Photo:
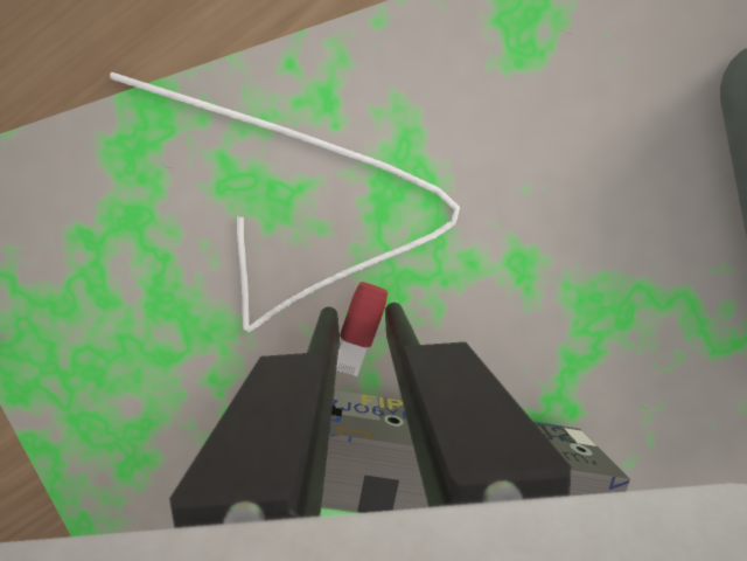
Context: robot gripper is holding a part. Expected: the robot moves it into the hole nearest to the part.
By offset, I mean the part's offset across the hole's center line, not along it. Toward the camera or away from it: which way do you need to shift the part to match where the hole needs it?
Toward
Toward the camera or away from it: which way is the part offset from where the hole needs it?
Away
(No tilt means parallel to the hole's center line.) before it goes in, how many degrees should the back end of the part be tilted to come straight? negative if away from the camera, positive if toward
-2°
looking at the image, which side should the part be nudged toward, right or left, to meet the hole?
left
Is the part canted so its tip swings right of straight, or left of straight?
Left
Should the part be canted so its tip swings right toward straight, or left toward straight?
Right
